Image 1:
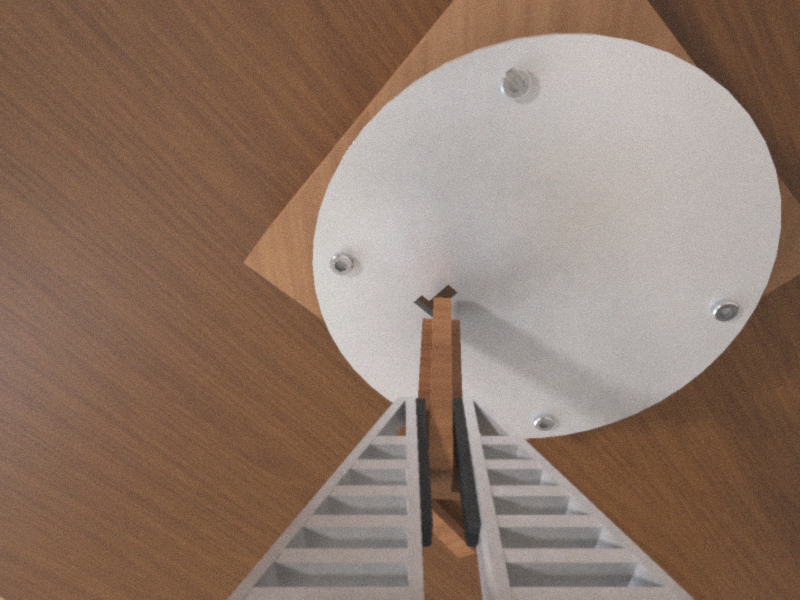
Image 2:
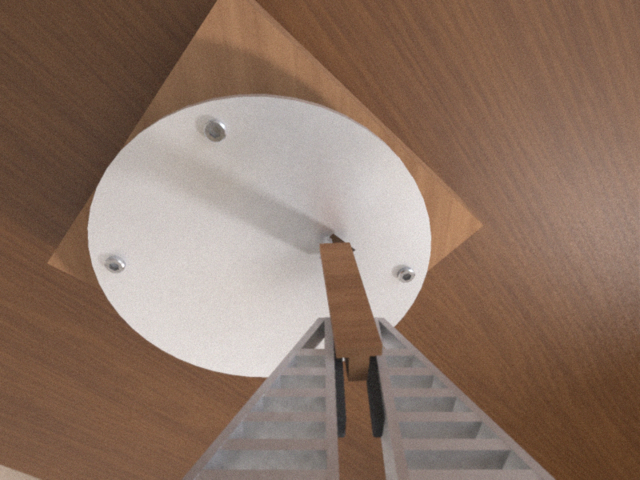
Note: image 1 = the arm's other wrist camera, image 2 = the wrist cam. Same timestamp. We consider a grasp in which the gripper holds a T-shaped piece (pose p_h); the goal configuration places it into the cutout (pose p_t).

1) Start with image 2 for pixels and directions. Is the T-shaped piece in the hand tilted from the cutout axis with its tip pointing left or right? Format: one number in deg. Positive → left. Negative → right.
1
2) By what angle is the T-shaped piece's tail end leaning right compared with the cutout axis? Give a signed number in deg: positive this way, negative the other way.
1
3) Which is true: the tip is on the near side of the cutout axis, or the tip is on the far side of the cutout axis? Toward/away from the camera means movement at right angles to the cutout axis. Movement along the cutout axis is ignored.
near side
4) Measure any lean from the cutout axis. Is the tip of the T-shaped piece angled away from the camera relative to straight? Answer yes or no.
yes
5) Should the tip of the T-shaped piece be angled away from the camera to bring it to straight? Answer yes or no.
no
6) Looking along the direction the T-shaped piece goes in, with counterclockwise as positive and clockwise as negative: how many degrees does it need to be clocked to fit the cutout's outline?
-42°
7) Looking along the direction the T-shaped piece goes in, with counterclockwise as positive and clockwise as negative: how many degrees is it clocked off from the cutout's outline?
42°
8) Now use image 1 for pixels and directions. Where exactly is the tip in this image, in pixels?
(441, 312)
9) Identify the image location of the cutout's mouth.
(441, 302)
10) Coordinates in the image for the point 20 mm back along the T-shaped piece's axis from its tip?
(440, 368)
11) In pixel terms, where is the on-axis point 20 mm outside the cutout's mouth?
(441, 348)
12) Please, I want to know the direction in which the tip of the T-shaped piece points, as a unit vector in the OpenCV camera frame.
[0.07, -0.63, 0.78]
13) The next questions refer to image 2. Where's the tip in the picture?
(334, 256)
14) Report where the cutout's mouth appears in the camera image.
(334, 251)
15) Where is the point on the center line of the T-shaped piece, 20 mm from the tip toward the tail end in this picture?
(342, 290)
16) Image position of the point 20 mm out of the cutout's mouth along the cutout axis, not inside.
(340, 289)
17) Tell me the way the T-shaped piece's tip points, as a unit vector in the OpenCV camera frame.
[-0.07, -0.44, 0.89]
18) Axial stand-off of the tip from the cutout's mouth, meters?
0.004 m
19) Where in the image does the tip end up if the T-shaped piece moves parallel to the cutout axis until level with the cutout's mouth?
(333, 249)
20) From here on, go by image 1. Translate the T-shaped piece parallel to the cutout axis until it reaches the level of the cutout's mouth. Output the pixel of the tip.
(441, 304)
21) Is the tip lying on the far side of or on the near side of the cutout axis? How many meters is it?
0.001 m to the far side
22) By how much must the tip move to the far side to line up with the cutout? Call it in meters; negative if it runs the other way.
-0.001
